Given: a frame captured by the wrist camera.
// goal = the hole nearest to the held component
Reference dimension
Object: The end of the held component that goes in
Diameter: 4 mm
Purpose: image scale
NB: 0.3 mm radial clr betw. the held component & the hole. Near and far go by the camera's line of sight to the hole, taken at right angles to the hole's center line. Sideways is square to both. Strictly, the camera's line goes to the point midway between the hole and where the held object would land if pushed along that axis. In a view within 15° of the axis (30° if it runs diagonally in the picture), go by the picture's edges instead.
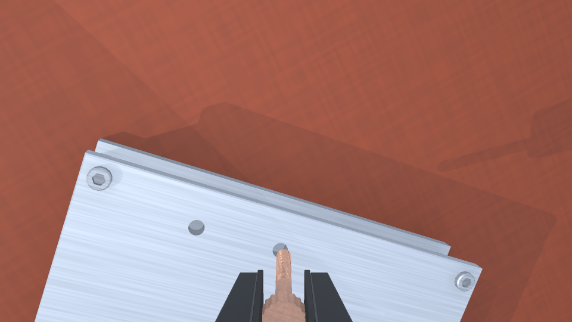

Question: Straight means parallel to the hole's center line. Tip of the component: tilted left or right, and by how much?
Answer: Right by 10.8°

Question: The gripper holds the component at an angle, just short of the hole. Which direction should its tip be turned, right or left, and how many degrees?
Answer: Left, 10.8 degrees

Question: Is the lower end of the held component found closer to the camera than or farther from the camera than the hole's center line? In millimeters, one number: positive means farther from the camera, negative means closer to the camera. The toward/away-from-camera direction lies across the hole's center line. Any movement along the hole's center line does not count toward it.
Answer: -3.9

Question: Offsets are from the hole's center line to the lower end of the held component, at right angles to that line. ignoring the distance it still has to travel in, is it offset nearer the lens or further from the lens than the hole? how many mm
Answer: nearer the lens, 3.9 mm

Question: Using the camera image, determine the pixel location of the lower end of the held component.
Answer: (283, 255)

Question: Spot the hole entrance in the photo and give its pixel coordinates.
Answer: (280, 250)

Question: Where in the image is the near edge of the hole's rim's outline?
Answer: (277, 243)

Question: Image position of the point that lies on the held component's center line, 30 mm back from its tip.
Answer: (283, 313)

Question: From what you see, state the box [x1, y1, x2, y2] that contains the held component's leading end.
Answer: [276, 248, 290, 262]

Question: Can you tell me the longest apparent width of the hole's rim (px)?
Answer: 16 px

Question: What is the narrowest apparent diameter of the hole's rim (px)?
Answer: 14 px

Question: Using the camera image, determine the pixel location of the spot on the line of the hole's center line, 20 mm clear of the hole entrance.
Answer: (294, 278)

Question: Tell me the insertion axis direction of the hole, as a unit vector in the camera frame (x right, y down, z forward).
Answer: [-0.20, -0.20, 0.96]

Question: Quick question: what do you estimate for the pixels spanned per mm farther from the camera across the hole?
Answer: 3.1

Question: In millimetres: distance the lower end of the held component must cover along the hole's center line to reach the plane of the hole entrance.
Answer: 12.4 mm

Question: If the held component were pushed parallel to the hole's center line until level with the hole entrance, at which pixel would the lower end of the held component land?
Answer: (275, 239)

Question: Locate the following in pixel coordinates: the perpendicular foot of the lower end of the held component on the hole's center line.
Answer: (288, 267)
